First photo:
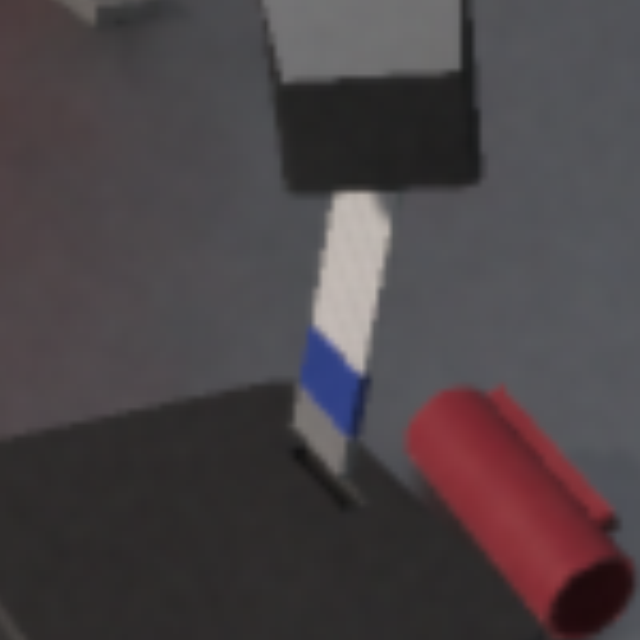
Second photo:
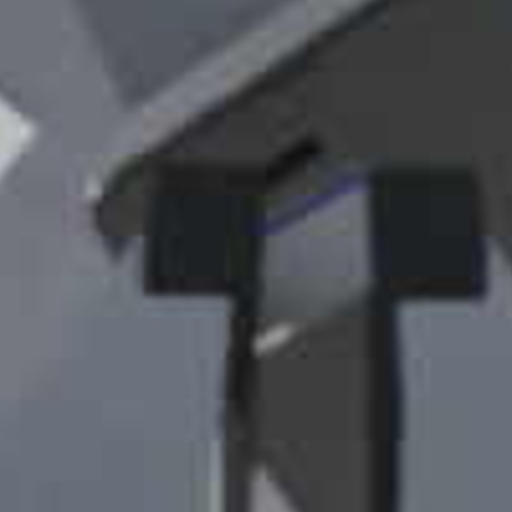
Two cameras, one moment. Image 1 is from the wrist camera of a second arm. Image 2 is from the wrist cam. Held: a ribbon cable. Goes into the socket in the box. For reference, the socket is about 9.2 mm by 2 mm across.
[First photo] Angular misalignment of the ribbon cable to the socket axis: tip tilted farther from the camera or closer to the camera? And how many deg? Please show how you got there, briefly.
If it were straight, the ribbon cable would be seen about 56° from end-on
It's seen about 56° from end-on
Its tail end leans 56 - 56 = 0°
Final answer: 0°

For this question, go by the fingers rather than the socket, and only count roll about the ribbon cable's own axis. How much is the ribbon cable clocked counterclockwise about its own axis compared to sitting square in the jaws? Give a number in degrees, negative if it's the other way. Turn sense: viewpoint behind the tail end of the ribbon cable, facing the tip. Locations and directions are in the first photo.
+31

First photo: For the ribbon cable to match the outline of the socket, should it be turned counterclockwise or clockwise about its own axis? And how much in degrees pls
Counterclockwise, 4°

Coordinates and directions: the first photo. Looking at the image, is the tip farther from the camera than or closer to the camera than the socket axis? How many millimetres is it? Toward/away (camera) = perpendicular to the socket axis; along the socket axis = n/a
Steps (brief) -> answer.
Tip at (321, 450), socket at (325, 475)
Gap along the axis ≈ 5.0 mm
Pushed straight in, it lands at (312, 498)
Its miss has a component of 25.5 px closer to the camera
Scale that way ≈ 6.71 px/mm
Offset = 25.5 / 6.71 = 3.8 mm
Final answer: Closer, 3.8 mm
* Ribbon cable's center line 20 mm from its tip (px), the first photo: (360, 239)
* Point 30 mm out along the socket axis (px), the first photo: (383, 163)
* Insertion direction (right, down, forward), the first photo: [-0.07, 0.73, 0.68]
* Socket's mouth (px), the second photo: (271, 172)
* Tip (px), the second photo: (316, 194)
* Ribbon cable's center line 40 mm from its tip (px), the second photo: (314, 293)
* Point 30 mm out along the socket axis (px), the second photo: (262, 236)
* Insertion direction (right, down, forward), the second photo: [0.01, -0.14, 0.99]
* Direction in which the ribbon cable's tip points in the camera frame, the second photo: [0.01, -0.14, 0.99]
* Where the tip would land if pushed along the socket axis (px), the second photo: (316, 184)
